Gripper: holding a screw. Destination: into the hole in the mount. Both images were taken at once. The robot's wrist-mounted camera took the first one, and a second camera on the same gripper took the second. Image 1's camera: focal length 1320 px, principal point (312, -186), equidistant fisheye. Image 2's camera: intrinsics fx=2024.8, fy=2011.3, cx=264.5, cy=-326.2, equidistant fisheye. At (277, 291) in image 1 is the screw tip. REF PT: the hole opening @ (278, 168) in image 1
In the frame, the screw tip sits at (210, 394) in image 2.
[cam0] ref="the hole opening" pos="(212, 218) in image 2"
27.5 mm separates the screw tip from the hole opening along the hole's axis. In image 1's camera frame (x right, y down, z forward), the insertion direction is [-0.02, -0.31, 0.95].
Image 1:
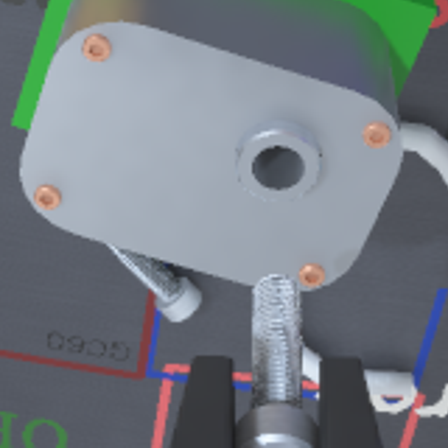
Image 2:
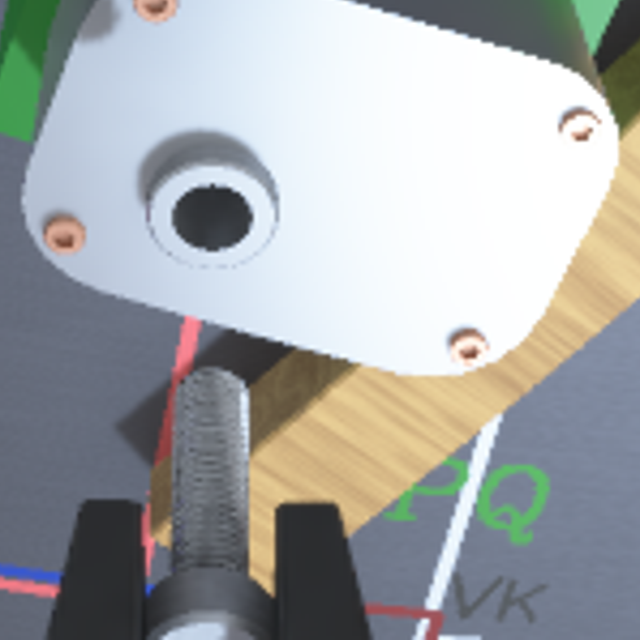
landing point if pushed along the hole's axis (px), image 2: (212, 212)
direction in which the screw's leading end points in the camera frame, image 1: [-0.02, -0.31, 0.95]
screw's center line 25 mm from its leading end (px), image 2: (209, 605)
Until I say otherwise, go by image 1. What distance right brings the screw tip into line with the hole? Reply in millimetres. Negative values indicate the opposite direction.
0.0
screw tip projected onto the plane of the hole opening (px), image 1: (278, 171)
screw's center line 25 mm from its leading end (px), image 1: (276, 430)
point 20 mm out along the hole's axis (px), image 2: (211, 346)
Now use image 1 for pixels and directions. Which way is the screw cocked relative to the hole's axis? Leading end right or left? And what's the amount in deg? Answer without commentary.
0.0°
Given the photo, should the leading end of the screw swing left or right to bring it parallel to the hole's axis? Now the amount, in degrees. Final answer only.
0.0°
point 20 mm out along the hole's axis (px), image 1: (277, 252)
